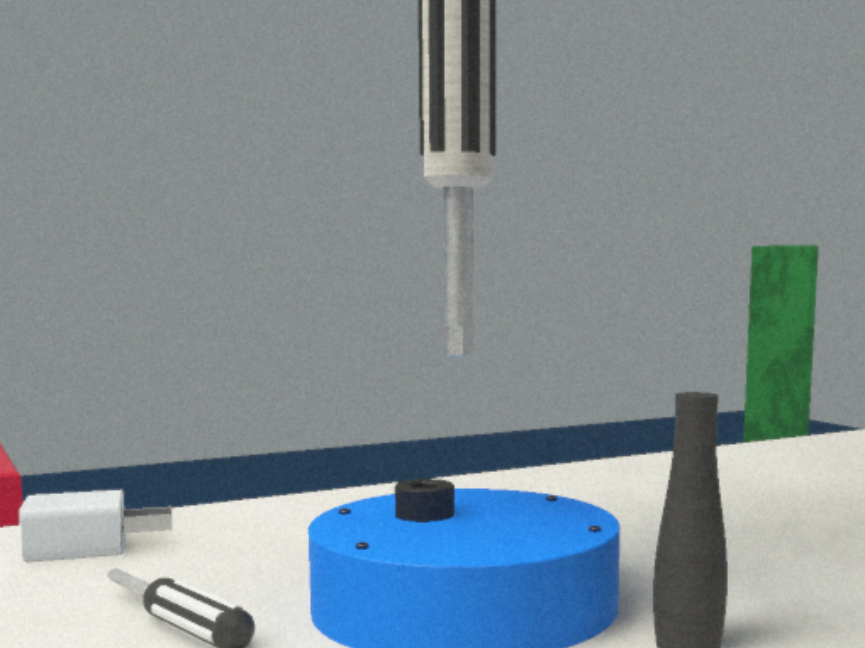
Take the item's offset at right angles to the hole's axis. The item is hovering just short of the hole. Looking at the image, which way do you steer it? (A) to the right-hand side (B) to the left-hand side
B
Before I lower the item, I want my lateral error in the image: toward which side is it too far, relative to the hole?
The right.
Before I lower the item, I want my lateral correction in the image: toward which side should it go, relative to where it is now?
The left.
